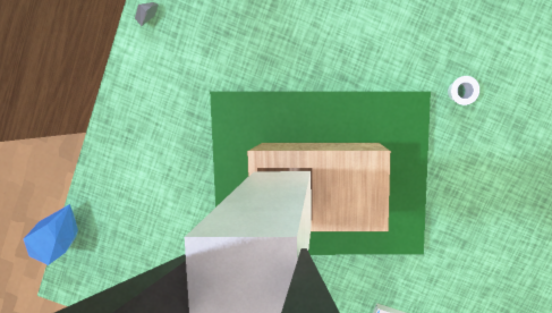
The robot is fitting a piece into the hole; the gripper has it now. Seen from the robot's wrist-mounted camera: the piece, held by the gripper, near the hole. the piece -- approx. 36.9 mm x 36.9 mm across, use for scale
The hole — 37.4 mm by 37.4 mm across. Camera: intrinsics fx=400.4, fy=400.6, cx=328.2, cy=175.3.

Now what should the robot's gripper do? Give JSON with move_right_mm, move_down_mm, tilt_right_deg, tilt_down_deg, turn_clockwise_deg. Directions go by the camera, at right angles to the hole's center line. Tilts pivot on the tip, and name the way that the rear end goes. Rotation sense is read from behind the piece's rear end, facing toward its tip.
{"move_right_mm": 0.1, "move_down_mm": 0.0, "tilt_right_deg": 0, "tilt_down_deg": 0, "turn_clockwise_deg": 0}
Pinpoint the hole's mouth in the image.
(285, 194)
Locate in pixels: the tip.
(282, 199)
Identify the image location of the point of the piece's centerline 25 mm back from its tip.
(278, 208)
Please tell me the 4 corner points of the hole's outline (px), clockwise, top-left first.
(257, 168), (311, 168), (312, 220), (258, 220)
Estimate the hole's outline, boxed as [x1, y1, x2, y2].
[257, 168, 312, 220]
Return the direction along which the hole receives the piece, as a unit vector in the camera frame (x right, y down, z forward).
[0.00, -0.17, 0.99]
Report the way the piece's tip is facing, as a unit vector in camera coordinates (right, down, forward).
[-0.01, -0.17, 0.98]
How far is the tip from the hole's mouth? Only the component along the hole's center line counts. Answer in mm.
Hard to tell from nearly end-on: about 1 to 30 mm. A side view would settle it.
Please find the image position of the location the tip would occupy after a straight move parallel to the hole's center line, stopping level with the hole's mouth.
(285, 194)
